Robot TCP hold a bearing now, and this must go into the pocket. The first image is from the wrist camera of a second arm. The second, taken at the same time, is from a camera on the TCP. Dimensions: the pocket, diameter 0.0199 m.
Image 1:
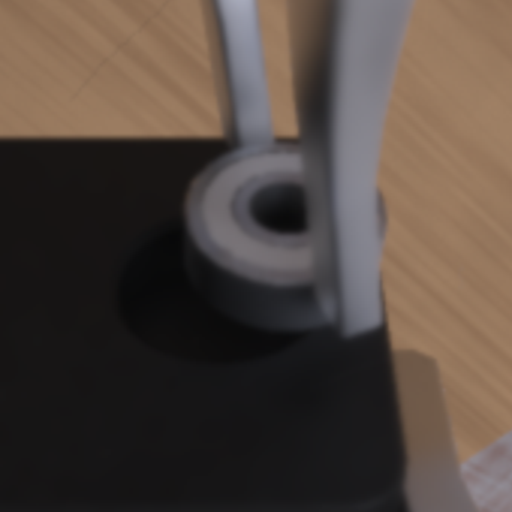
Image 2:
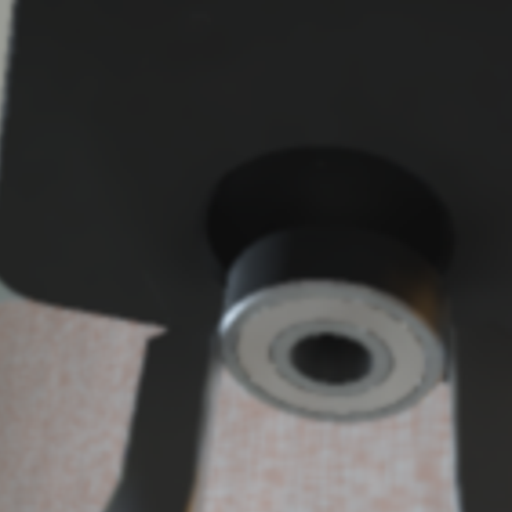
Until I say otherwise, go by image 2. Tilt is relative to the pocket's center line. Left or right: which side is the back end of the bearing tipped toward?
Left

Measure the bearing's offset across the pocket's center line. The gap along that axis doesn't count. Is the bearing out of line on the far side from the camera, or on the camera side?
On the far side from the camera, 6.6 mm.

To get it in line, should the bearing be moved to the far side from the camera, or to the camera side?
To the camera side, 6.6 mm.

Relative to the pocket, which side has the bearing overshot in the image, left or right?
Right
